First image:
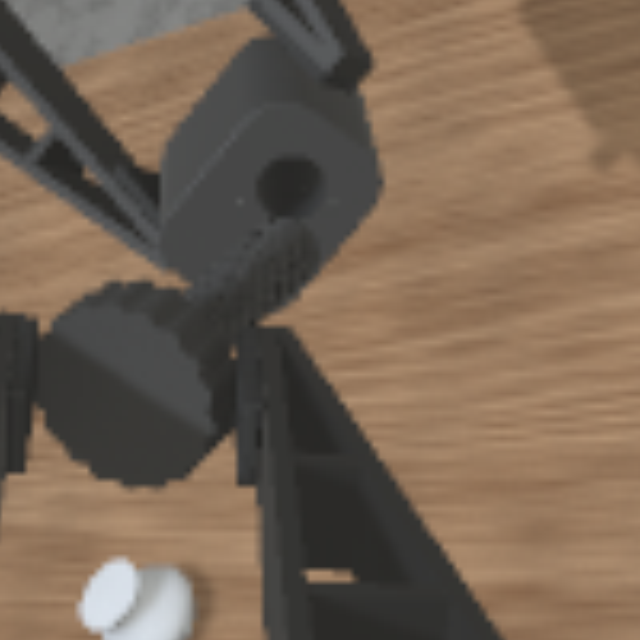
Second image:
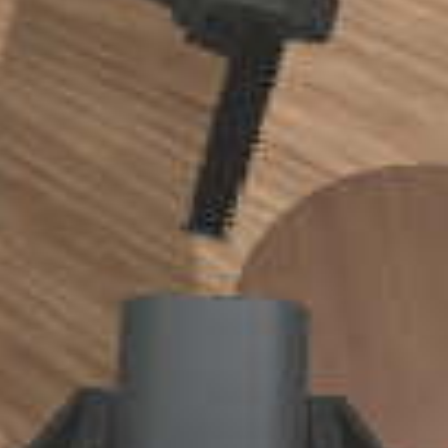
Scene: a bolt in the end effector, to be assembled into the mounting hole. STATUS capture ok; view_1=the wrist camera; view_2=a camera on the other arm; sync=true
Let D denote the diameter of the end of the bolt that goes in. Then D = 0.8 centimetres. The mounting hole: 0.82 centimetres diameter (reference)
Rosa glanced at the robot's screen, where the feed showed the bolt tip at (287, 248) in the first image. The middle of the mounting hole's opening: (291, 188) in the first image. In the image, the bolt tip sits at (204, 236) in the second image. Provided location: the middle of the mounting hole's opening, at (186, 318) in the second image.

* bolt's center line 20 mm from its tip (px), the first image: (209, 318)
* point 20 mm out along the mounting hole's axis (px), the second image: (192, 191)
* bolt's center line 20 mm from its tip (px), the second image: (242, 105)
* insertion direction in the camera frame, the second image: [-0.03, 0.92, -0.38]
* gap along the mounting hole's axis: 13 mm
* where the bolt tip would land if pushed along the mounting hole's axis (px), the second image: (200, 318)
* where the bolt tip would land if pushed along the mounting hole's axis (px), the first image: (281, 202)
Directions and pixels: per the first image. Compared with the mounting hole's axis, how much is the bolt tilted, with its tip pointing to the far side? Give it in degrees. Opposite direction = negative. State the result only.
6
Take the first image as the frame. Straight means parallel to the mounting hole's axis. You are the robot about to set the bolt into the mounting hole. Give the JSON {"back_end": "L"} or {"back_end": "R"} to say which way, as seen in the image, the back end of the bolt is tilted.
{"back_end": "L"}
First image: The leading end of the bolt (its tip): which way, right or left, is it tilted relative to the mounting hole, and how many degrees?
Right, 25°
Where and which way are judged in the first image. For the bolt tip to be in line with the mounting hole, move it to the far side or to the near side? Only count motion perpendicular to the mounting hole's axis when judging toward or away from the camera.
near side
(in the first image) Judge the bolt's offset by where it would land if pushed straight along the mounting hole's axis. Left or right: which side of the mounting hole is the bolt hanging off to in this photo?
left
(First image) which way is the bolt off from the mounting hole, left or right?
left
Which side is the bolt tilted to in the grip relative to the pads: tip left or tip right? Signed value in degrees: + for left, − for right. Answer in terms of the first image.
-26
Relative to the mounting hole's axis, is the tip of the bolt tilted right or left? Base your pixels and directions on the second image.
left
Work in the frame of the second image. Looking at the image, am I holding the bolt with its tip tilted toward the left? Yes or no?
Yes
